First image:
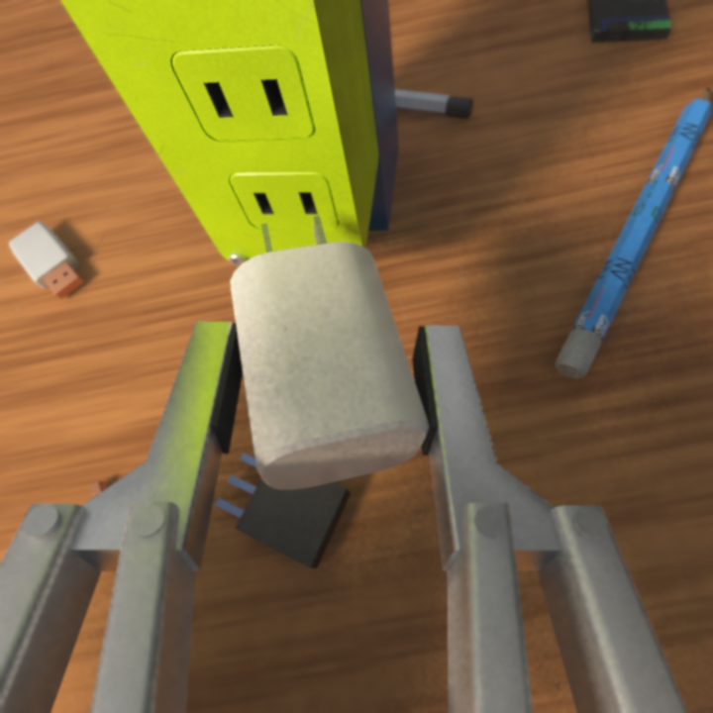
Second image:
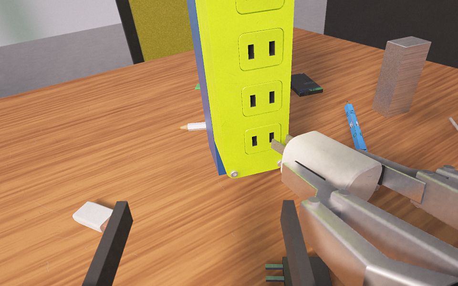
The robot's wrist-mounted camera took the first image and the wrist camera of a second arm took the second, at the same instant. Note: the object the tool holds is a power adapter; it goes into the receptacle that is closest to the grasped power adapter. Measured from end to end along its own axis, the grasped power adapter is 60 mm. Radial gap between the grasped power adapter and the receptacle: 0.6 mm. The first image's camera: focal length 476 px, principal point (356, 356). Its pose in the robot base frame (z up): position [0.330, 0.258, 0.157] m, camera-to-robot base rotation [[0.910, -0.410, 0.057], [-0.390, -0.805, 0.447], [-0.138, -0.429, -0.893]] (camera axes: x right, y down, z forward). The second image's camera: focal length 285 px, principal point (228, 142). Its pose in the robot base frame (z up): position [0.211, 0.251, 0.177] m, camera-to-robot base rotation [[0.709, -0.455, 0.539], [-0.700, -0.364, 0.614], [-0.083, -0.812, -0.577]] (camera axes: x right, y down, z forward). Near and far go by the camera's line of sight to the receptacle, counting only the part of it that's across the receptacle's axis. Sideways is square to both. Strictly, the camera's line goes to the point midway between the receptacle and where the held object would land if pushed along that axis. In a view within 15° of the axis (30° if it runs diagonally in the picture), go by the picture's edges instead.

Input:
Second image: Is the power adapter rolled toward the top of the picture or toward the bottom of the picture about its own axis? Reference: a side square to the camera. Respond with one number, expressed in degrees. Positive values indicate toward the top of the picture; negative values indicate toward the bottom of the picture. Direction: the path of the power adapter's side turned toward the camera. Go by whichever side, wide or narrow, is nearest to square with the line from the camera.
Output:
-34
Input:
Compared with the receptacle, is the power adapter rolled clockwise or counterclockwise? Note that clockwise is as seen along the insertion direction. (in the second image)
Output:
Clockwise
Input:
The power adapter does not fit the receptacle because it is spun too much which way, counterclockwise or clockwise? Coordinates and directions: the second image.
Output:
clockwise
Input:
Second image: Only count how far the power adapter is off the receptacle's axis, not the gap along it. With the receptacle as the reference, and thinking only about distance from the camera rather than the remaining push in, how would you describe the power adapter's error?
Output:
Closer to the camera than the target
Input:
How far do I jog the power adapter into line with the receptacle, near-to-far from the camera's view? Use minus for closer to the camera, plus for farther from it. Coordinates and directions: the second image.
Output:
+3.1 mm
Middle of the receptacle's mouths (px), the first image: (285, 203)
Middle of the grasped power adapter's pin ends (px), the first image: (291, 228)
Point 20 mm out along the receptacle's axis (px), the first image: (271, 263)
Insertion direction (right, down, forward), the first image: [0.13, -0.90, 0.41]
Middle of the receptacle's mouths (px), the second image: (263, 139)
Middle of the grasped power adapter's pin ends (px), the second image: (279, 140)
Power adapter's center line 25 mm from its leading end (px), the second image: (308, 158)
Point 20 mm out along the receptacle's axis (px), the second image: (273, 155)
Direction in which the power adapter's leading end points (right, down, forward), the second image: [-0.57, -0.42, 0.70]
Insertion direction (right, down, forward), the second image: [-0.24, -0.55, 0.80]
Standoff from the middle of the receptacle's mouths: 14.0 mm
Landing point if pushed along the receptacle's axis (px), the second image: (271, 129)
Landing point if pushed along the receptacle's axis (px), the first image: (301, 185)
